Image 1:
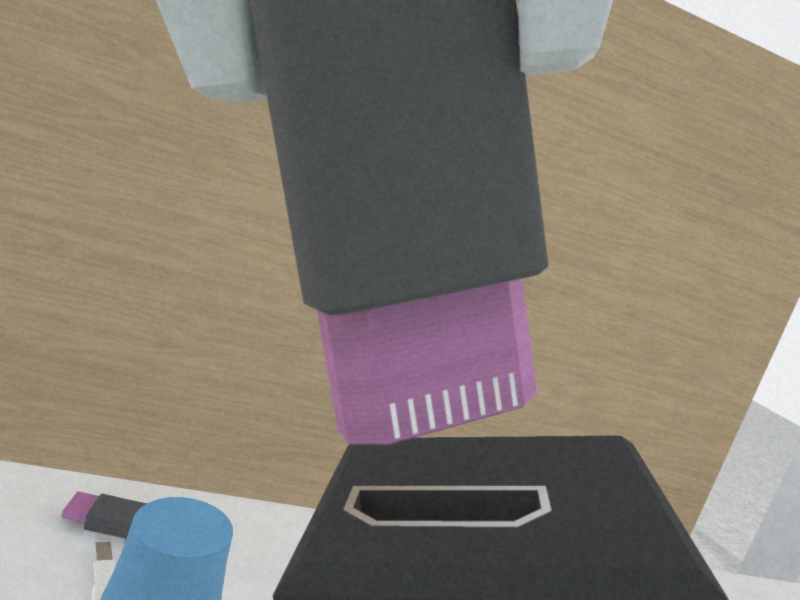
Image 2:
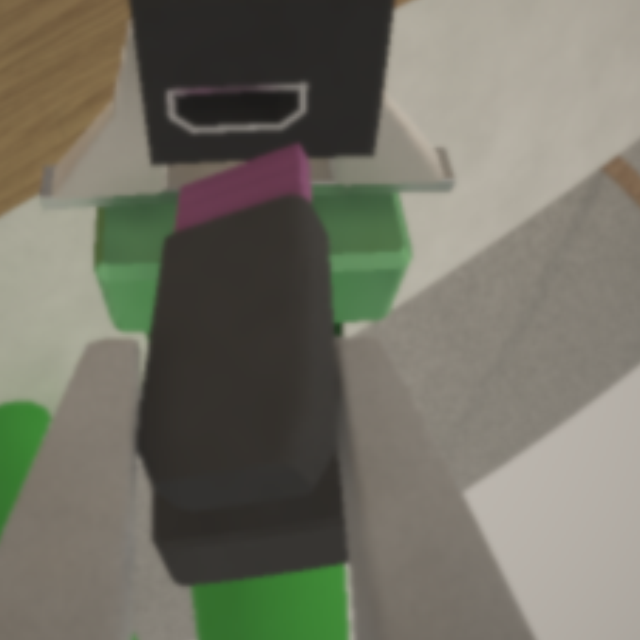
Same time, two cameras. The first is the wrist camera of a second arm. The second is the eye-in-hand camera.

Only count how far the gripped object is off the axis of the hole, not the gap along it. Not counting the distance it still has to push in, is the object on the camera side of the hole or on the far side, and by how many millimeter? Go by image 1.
On the camera side, 5.3 mm.
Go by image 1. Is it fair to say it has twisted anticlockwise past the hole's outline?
Yes
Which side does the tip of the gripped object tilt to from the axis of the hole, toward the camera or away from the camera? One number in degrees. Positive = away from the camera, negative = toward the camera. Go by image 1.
-1
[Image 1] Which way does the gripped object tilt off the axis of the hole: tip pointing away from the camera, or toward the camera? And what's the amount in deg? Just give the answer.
Toward, 1°
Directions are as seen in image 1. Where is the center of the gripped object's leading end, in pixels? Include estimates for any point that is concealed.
(444, 416)
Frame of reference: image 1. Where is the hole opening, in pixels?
(445, 505)
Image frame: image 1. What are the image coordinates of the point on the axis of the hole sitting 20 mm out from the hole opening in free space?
(437, 339)
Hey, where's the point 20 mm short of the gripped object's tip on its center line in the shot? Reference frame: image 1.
(416, 229)
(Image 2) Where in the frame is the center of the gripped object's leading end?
(247, 179)
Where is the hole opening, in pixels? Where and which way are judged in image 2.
(237, 108)
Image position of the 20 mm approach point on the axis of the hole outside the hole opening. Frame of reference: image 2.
(245, 185)
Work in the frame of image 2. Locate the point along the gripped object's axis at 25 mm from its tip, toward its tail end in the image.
(242, 295)
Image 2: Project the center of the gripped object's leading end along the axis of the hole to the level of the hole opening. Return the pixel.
(242, 132)
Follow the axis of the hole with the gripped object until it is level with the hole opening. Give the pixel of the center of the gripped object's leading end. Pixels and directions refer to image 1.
(450, 528)
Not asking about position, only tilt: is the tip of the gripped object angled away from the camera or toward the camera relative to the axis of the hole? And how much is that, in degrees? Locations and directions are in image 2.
Away, 1°
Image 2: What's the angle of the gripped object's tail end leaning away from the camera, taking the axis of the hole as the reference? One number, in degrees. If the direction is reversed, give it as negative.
-1
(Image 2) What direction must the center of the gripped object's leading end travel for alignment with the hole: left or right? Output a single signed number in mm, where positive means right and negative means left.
-0.4
